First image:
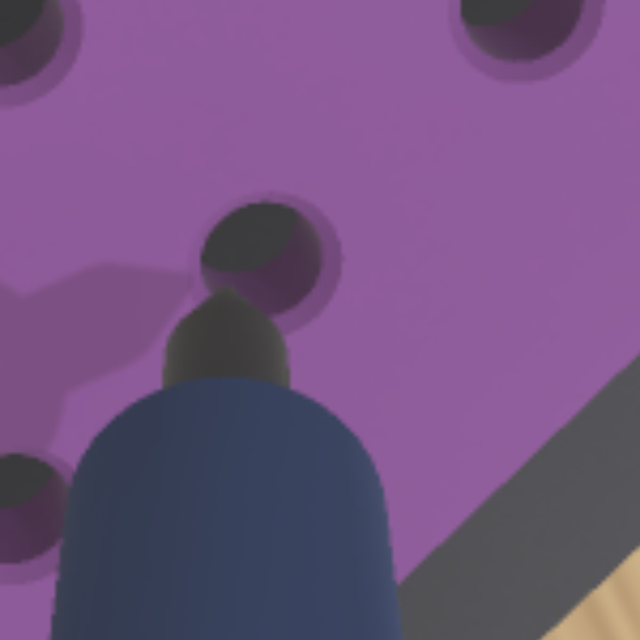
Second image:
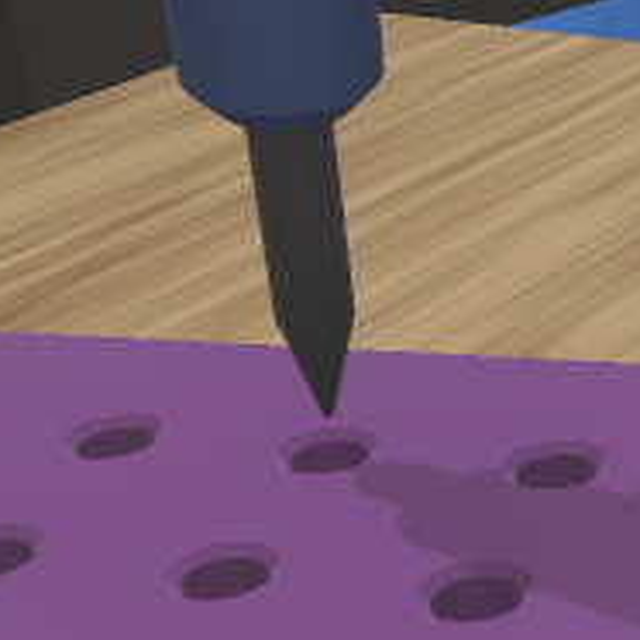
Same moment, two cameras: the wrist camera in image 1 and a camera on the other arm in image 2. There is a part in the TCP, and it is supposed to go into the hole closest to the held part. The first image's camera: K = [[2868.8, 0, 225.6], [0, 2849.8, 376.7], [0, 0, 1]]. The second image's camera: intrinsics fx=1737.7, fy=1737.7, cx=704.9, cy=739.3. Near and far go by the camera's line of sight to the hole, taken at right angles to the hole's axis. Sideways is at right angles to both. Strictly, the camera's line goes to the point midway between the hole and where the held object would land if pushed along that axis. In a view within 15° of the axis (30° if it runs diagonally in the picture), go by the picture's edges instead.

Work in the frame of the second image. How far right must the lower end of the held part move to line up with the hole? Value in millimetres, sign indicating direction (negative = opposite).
-0.6
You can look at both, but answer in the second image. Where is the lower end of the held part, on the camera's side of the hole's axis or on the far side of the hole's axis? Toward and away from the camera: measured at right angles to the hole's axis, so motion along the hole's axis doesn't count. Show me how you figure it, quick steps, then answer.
The second image: leading end at (328,414), hole at (327,449)
The first image: leading end at (226,293), hole at (264,266)
Let g be the gap along the axis, d the offset away from the second image's camera, and s the offset to the right in the second image
s ≈ 0.6 mm
In the second image it looks 2.6 mm out along the axis: 0.9 g + 0.43 d = 2.6
In the first image it looks -2.4 mm across the axis (right is positive): 0.72 d - 0.7 s = -2.4
Solving: g = 4.2 mm, d = -2.8 mm
Final answer: Camera's side
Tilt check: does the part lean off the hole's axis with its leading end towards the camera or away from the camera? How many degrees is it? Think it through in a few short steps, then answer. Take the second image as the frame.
If it were straight, the part would be seen about 66° from end-on
It's seen about 56° from end-on
Its back end leans 66 - 56 = 10° towards the camera, so its leading end points away from the camera
Final answer: Away, 10 degrees
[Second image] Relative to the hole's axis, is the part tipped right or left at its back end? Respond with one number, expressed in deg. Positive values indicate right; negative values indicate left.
3
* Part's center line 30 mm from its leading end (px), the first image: (226,557)
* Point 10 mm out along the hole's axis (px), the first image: (303,338)
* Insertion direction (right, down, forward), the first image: [-0.18, -0.39, 0.91]
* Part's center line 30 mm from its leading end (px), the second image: (275,23)
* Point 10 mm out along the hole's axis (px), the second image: (304,330)
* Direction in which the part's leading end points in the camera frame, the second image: [-0.04, 0.71, 0.70]
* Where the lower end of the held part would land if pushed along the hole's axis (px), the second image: (337,463)
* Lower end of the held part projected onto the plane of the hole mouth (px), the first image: (211,264)
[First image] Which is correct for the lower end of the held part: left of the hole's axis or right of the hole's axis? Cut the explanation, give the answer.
Left
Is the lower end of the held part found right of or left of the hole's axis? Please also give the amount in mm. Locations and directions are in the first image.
Left, 2.4 mm
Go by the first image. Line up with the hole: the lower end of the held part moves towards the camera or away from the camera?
Away
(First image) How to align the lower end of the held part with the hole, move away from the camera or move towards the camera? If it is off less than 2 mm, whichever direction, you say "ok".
ok
